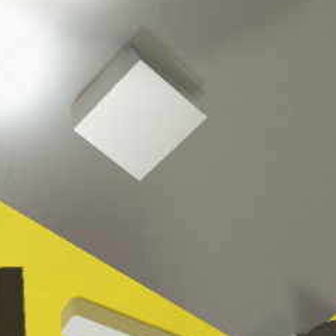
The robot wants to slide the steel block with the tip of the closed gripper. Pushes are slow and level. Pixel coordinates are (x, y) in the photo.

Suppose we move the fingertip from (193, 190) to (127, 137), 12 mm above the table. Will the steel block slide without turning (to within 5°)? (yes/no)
no

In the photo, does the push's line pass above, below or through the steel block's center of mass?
Below it

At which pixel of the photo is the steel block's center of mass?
(135, 112)

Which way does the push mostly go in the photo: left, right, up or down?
left
